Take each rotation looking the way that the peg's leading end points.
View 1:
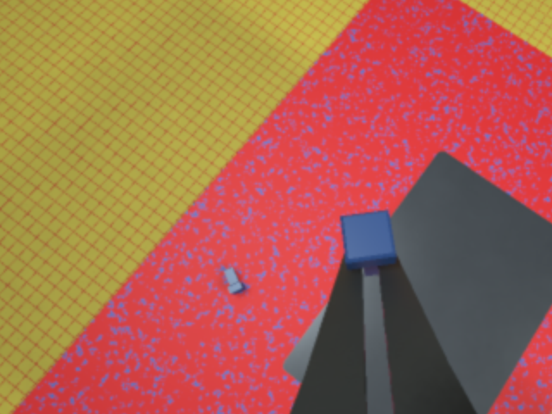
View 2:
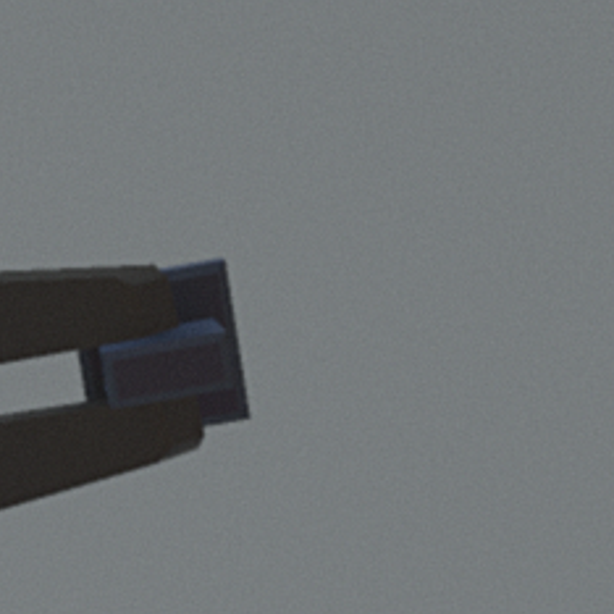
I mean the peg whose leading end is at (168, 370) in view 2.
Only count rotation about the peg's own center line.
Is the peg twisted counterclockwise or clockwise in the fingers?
Counterclockwise
